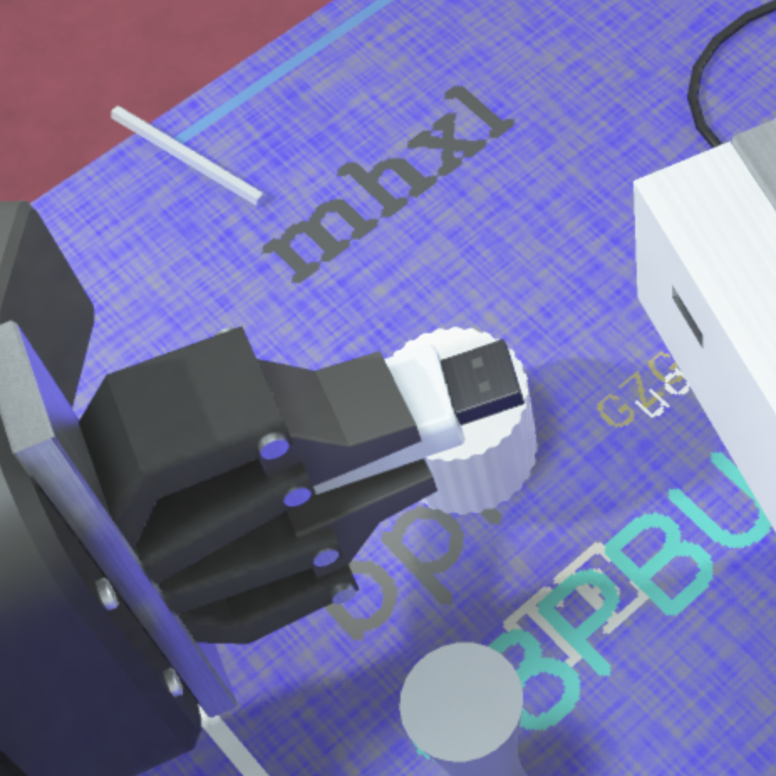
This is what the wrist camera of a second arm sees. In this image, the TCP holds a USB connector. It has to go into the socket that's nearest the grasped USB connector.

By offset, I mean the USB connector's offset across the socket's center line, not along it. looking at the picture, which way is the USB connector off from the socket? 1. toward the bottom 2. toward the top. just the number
2
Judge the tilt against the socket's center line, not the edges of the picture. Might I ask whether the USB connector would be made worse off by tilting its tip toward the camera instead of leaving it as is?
Yes
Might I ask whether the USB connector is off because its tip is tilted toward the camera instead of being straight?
Yes
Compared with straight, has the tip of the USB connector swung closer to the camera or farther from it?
closer
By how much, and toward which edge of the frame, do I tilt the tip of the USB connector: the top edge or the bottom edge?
5° toward the top edge
